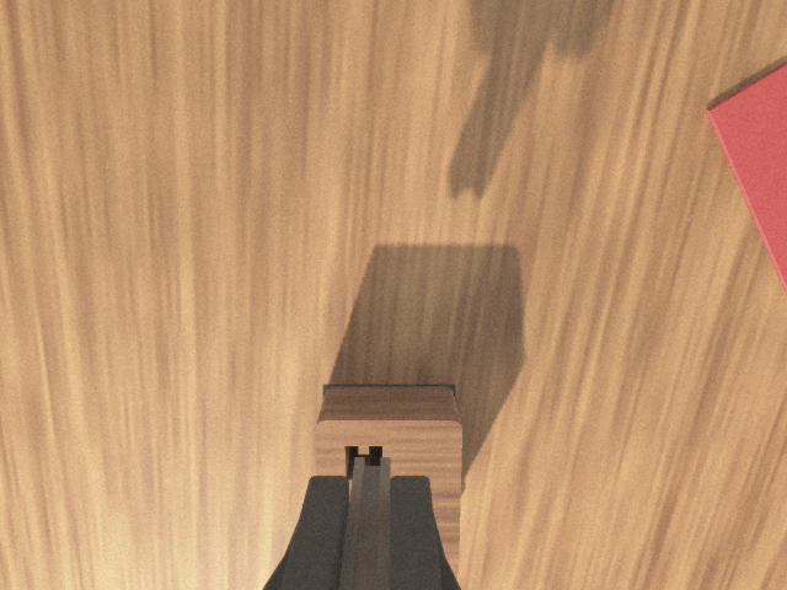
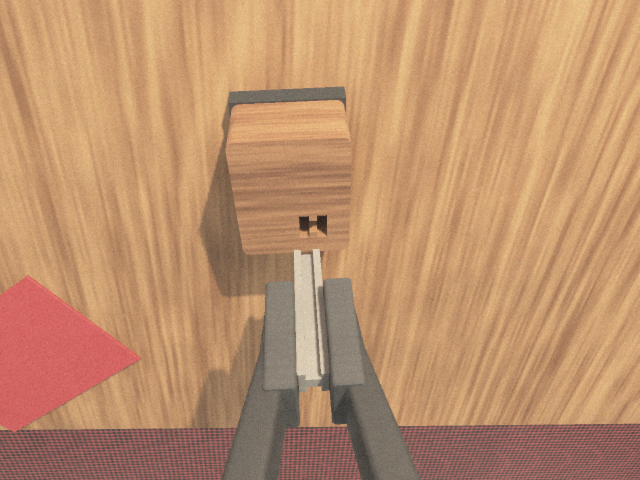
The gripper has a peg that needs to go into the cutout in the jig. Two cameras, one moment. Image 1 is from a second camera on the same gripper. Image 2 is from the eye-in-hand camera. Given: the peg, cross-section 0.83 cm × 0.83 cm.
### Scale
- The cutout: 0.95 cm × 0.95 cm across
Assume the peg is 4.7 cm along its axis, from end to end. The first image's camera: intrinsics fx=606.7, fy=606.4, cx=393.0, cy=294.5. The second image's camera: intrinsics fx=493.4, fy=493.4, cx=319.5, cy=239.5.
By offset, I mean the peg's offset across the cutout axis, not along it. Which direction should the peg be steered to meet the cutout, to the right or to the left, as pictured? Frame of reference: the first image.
It should be steered to the left.
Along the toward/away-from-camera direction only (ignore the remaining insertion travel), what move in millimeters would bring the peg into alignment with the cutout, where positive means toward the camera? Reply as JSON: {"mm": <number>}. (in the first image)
{"mm": -3.9}
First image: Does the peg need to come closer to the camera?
No.
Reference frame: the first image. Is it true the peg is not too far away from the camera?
Yes
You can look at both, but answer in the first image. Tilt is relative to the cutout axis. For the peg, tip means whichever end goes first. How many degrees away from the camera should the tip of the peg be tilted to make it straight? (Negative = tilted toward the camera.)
2°
